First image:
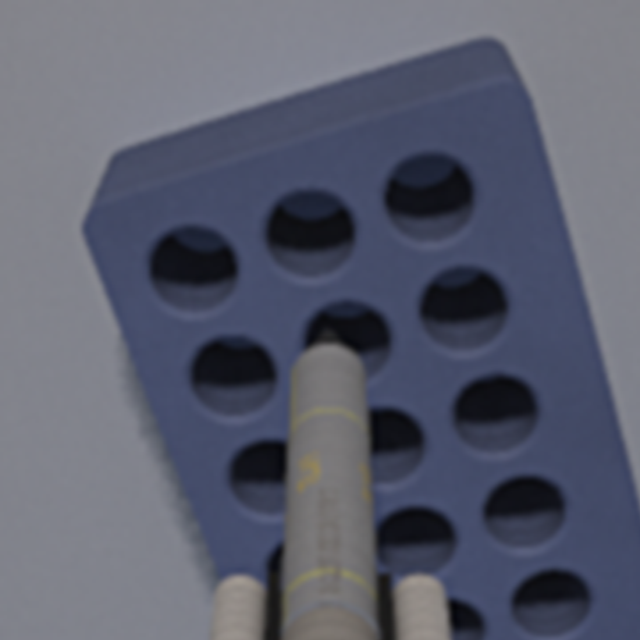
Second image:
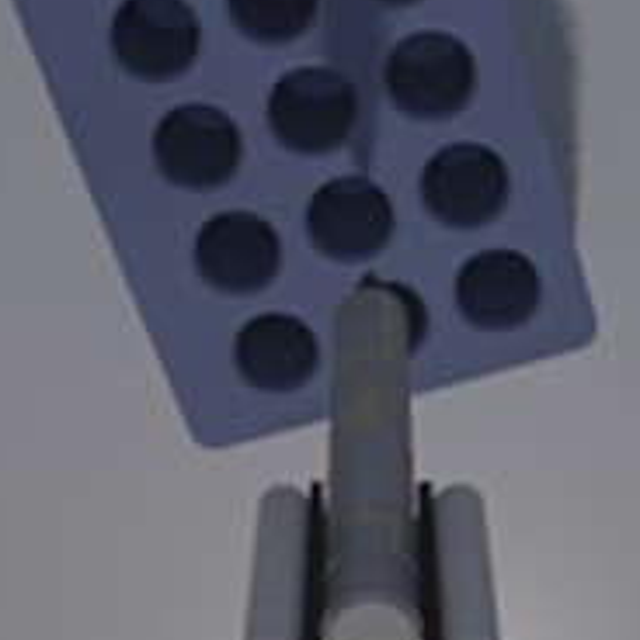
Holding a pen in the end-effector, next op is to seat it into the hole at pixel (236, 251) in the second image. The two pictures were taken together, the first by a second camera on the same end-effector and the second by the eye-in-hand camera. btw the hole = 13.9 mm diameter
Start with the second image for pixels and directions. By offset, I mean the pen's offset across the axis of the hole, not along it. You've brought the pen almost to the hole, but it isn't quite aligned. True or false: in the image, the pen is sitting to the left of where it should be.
False
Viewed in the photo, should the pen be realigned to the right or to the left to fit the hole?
Left
